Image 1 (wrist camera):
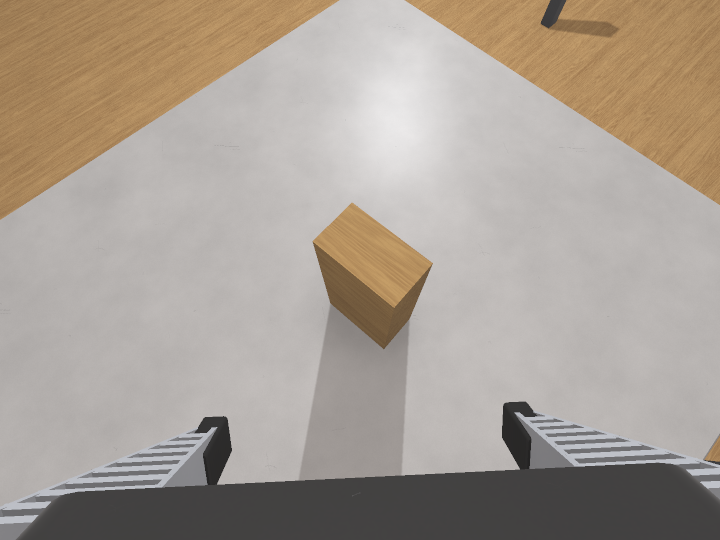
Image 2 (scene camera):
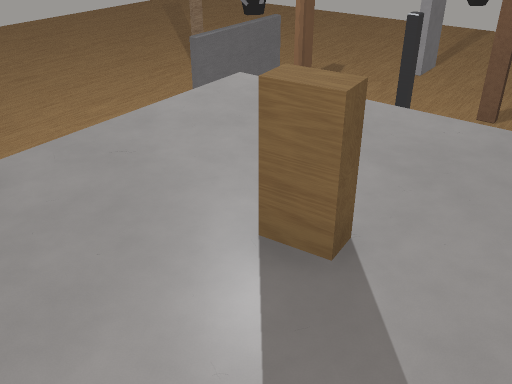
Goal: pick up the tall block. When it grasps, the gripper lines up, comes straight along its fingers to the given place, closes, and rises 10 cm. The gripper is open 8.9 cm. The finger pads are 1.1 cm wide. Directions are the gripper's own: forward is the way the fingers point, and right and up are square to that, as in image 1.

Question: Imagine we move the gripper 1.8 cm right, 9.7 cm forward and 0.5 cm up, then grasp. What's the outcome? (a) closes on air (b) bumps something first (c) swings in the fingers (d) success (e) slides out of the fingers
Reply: e

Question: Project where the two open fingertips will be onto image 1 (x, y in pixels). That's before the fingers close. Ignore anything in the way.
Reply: (314, 314) and (470, 307)

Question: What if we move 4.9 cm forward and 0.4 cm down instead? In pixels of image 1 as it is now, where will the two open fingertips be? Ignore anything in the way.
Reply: (265, 372) and (461, 363)

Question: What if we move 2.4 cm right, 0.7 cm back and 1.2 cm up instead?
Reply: (297, 411) and (590, 397)
